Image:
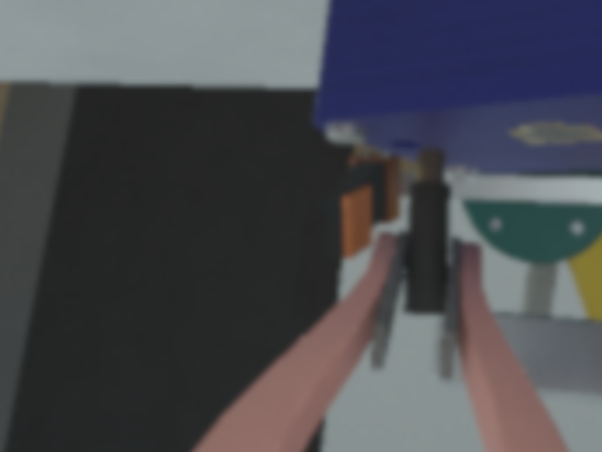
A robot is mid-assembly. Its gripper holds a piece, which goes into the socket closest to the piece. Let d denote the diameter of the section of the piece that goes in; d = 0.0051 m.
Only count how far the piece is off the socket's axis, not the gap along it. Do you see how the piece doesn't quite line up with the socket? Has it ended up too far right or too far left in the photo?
It's ended up too far right.

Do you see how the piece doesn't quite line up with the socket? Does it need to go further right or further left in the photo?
It needs to go further left.

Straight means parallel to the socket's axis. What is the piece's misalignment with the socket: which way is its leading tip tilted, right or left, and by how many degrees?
Left, 2 degrees
